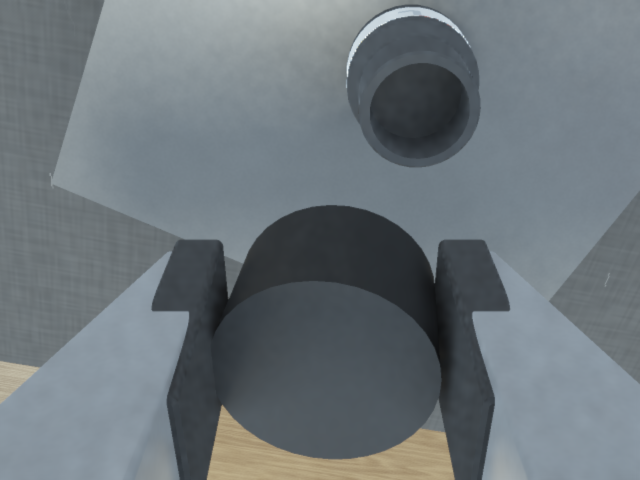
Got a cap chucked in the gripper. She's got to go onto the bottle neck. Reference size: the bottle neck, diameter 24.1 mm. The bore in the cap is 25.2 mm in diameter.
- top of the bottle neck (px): (419, 112)
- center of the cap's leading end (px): (337, 290)
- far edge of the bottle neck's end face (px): (422, 166)
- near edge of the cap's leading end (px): (325, 204)
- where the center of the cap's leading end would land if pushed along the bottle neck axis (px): (341, 179)
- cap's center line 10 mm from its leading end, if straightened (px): (335, 330)

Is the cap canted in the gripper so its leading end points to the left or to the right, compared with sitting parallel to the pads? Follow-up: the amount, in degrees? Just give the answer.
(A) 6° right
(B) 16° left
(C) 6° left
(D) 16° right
A

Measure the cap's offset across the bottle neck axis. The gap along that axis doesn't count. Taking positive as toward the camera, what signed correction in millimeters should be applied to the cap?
+13 mm

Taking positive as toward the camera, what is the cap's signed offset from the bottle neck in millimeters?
-13 mm

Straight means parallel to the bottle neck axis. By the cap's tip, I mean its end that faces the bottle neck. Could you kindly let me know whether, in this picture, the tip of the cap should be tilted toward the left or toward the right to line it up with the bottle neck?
The tip should be tilted toward the left.

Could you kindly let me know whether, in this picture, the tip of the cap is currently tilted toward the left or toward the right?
The tip is tilted toward the right.
